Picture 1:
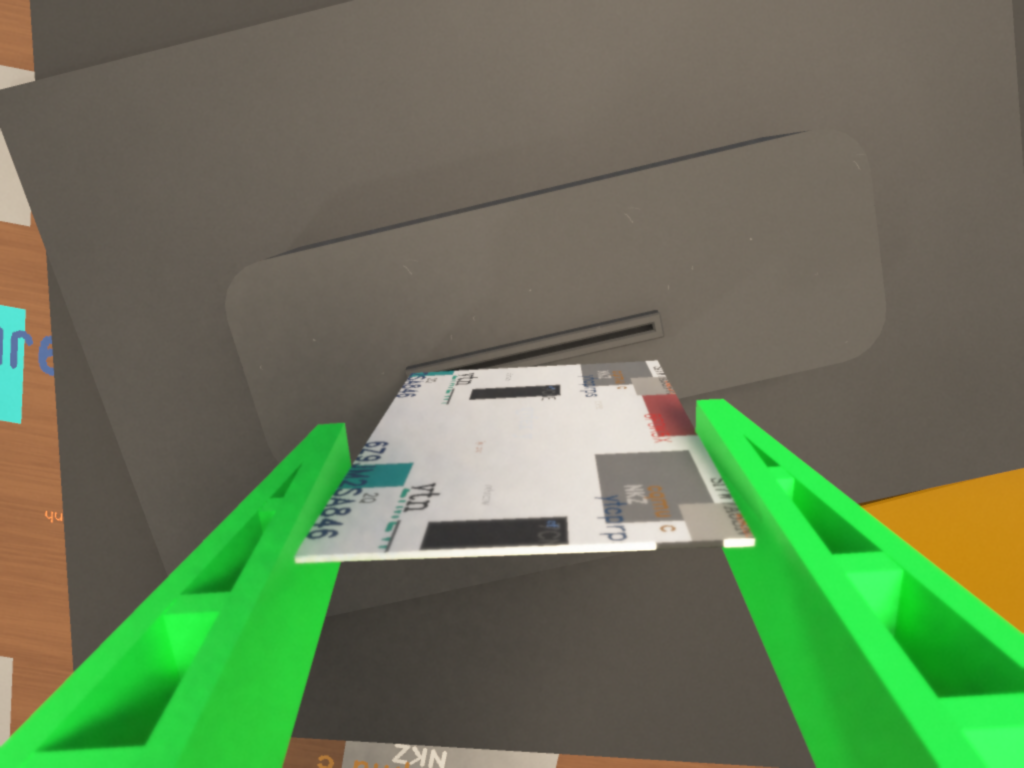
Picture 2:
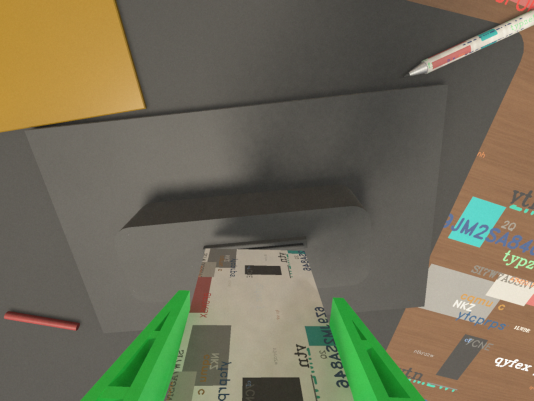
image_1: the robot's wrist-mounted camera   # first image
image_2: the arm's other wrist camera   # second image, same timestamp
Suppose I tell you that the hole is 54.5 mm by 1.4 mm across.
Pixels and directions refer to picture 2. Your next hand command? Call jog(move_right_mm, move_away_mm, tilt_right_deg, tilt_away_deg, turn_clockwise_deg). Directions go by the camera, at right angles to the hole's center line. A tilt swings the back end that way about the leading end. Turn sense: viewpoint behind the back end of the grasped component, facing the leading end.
jog(-0.4, 2.1, -3, 1, -9)
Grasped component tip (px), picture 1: (533, 368)
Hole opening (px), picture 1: (533, 354)
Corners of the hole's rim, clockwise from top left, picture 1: (419, 377), (648, 325), (649, 331), (421, 382)
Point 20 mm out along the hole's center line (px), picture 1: (537, 375)
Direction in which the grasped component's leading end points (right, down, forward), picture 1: [0.04, -0.27, 0.96]
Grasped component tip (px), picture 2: (255, 250)
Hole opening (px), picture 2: (255, 248)
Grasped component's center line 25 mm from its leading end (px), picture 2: (256, 277)
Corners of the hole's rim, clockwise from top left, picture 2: (208, 252), (301, 243), (301, 245), (209, 254)
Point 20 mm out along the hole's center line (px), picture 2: (253, 269)
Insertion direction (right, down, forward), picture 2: [0.00, -0.37, 0.93]
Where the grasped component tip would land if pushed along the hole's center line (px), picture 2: (255, 245)
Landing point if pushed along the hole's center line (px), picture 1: (532, 363)
